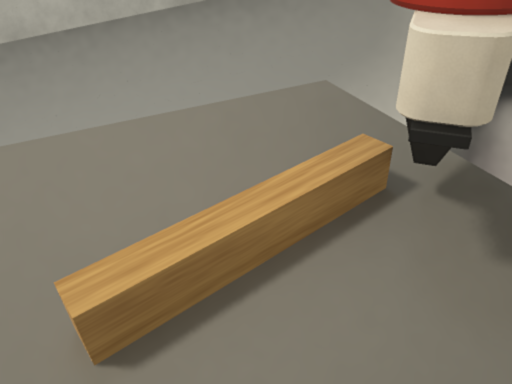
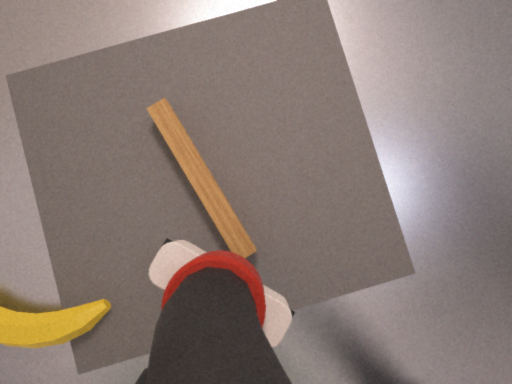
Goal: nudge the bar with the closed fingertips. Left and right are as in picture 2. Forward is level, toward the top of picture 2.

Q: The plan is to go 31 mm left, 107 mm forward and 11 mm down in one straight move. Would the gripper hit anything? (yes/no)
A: yes
